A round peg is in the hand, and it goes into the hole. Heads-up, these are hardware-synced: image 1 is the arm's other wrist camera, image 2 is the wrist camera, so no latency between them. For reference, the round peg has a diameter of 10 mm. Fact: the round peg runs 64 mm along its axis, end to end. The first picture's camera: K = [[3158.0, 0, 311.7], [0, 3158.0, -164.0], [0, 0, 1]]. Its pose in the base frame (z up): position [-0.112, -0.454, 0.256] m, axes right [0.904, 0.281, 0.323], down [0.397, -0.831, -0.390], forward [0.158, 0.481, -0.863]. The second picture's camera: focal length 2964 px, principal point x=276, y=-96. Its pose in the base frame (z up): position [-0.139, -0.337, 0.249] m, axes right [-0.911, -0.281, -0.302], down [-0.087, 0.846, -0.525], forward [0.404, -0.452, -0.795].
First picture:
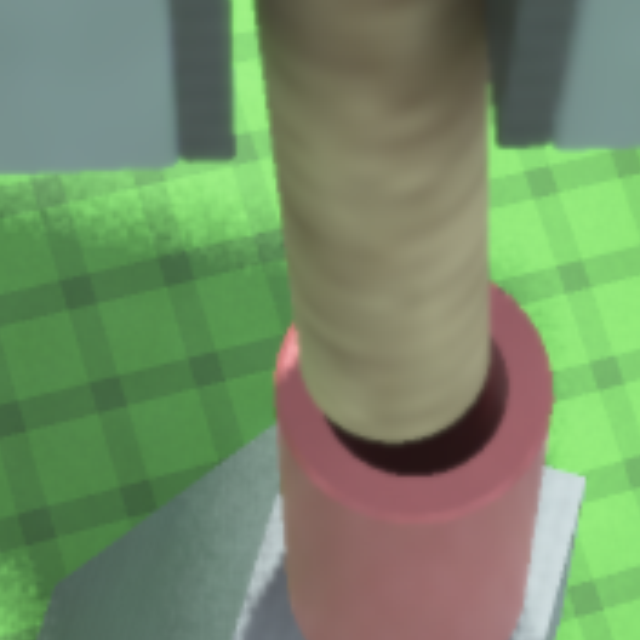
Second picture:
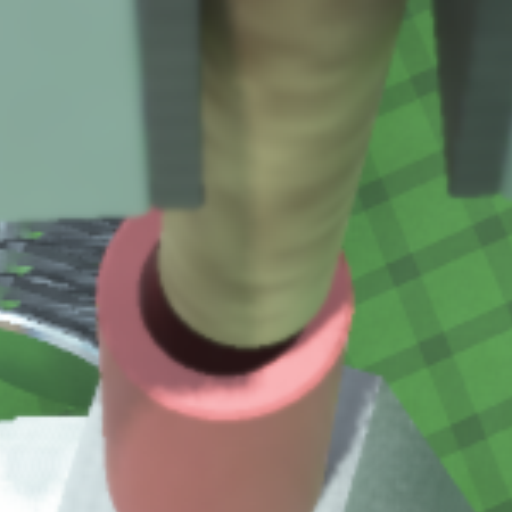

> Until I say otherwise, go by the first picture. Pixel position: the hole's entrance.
x=413, y=385

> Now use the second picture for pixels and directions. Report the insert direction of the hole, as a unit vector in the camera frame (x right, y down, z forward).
[-0.04, 0.46, 0.89]

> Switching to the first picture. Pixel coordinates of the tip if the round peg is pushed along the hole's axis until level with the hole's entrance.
x=393, y=385

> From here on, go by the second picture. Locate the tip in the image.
x=246, y=261

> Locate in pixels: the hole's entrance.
x=225, y=293

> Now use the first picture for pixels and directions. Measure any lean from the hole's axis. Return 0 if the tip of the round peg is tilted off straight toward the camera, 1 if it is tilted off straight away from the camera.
0

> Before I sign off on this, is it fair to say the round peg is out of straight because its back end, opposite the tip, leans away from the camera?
Yes

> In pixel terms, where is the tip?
x=394, y=350

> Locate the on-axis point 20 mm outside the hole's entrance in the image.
x=419, y=239

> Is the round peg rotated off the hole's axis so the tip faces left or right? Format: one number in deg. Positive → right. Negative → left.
2

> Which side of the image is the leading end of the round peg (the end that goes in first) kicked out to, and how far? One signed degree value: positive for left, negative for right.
-2°

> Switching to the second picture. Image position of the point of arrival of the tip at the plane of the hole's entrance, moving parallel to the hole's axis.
x=243, y=293

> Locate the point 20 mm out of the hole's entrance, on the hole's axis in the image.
x=232, y=161

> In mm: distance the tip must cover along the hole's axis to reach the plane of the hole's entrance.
5.2 mm

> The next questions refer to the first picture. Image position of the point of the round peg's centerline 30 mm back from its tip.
x=376, y=85
